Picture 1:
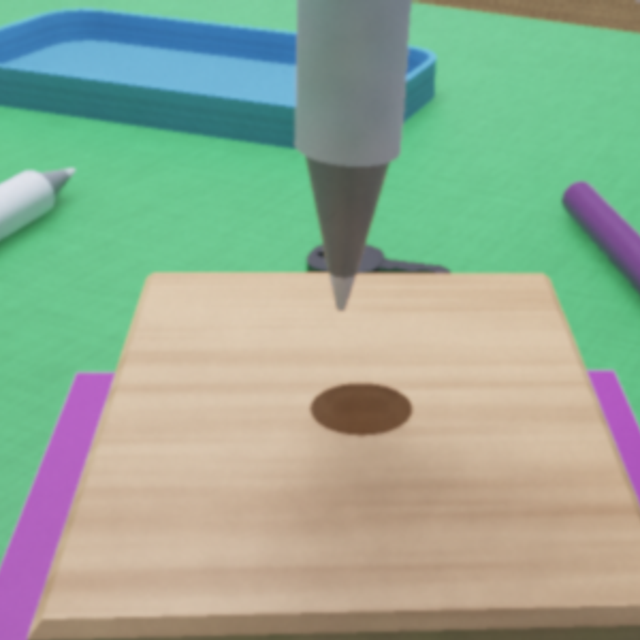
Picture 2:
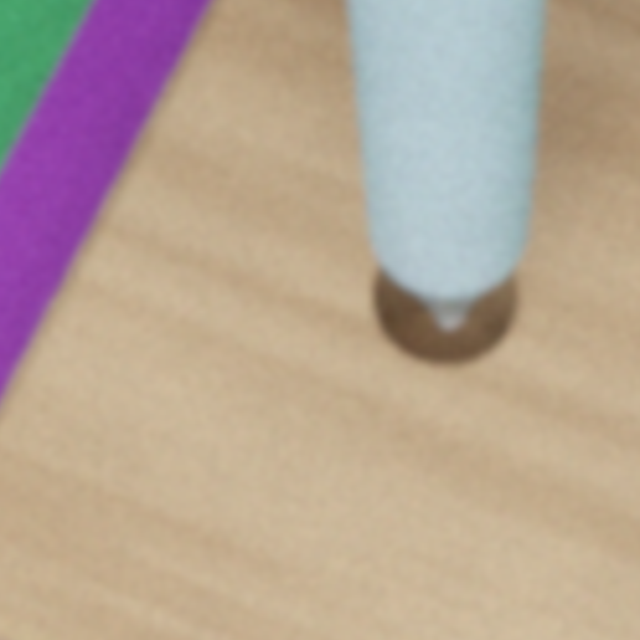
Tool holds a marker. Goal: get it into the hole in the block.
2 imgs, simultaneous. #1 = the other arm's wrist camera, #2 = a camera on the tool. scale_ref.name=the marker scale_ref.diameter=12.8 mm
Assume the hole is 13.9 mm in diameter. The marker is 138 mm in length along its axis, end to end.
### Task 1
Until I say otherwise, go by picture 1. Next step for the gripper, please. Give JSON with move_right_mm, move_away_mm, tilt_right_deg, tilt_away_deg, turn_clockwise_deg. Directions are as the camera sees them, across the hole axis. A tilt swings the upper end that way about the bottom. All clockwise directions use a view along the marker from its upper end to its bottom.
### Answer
{"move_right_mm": 2.7, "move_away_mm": -6.2, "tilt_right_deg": -3, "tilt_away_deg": 1, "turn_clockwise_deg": 0}
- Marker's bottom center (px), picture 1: [340, 309]
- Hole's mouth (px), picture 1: [361, 408]
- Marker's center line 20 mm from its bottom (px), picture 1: [347, 159]
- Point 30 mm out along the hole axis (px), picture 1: [361, 189]
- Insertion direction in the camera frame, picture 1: [-0.04, 0.80, 0.60]
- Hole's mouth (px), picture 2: [445, 297]
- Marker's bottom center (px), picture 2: [449, 321]
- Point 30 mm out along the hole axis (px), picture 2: [459, 168]
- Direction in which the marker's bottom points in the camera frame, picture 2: [0.00, 0.37, 0.93]
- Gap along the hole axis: 12 mm
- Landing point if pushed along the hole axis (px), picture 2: [444, 364]
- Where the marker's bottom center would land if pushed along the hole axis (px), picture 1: [342, 385]
